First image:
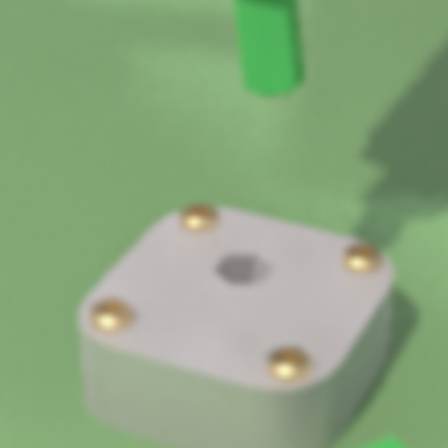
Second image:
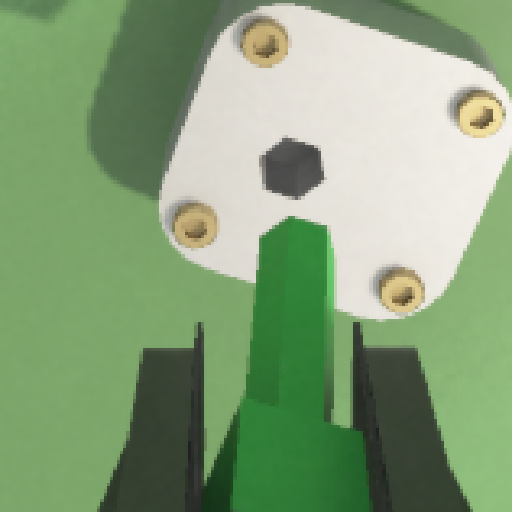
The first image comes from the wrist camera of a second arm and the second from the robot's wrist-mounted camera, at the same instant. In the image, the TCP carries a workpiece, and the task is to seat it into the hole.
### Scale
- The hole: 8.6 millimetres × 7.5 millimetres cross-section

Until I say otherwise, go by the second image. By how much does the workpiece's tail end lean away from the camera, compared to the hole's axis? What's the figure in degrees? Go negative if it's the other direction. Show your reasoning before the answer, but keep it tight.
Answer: Tip at [298, 244]
30 mm back along its center line: [287, 441]
If it were straight, that would be at [311, 401]
The difference has a component of 40.0 px farther from the camera
At about 10.05 px/mm, that's 40.0 / 10.05 = 4.0 mm
Its tail end leans asin(4.0 / 30) = 8° that way, so its tip points closer to the camera
Final answer: 8
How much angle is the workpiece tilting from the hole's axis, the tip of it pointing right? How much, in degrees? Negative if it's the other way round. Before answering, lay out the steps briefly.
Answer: Tip at [298, 244]
30 mm back along its center line: [287, 441]
If it were straight, that would be at [311, 401]
The difference has a component of 27.3 px left
At about 11.77 px/mm, that's 27.3 / 11.77 = 2.3 mm
Its tail end leans asin(2.3 / 30) = 4° that way, so its tip points right
Final answer: 4
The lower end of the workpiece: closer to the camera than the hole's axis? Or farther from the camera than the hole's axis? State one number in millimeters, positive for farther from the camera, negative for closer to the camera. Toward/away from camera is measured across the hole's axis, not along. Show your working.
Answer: The second image: tip at [298, 244], hole at [291, 168]
The first image: tip at [275, 87], hole at [243, 269]
Let g be the gap along the axis, d the offset away from the second image's camera, and s the offset to the right in the second image
s ≈ 0.0 mm
In the second image it looks 7.9 mm out along the axis: 0.4 g + 0.92 d = 7.9
In the first image it looks 23.4 mm out along the axis: 0.84 g - 0.01 d - 0.55 s = 23.4
Solving: g = 27.8 mm, d = -3.5 mm
Final answer: -3.5
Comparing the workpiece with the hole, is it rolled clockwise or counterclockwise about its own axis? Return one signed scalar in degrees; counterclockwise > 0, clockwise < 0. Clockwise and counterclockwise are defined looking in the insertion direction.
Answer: 1
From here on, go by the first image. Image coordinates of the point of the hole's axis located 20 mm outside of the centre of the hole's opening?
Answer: [246, 142]
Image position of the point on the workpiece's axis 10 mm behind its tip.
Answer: [267, 13]
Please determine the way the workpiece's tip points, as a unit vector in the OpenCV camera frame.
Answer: [0.10, 0.86, 0.49]
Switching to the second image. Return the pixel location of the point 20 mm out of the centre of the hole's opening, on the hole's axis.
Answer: [297, 241]
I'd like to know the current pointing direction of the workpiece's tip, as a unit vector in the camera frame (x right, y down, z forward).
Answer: [0.08, -0.48, 0.87]
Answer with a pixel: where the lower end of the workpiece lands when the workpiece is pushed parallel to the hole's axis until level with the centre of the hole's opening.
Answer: [289, 141]
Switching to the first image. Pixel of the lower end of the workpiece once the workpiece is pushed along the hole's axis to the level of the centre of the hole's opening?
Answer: [269, 269]
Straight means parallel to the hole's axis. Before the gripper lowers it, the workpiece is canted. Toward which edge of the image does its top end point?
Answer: Left
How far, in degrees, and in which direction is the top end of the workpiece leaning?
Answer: 8° to the left
